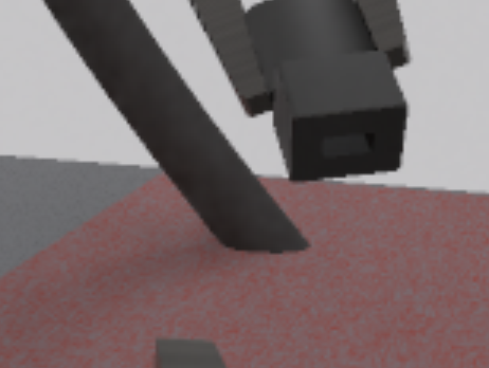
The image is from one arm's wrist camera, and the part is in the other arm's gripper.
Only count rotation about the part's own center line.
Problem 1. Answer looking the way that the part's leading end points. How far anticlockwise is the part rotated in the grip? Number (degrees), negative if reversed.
16
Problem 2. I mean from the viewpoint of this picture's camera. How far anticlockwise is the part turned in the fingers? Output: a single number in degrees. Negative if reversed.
-16
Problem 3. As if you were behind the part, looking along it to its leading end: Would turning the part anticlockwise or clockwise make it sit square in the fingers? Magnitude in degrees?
16 degrees clockwise
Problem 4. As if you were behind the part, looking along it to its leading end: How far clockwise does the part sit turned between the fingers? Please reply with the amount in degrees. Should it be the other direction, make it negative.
-16
